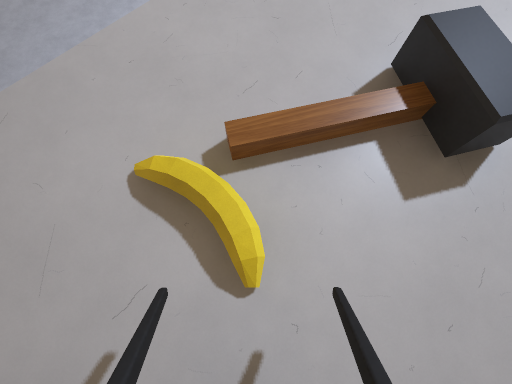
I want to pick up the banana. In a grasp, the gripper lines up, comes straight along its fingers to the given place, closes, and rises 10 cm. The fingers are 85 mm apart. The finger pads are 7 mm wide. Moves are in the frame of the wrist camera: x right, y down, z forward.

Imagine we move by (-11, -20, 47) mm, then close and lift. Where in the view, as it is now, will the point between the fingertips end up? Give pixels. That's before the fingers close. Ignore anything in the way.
(236, 236)

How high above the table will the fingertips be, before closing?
7 mm

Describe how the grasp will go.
It's held firmly, and lifts cleanly.
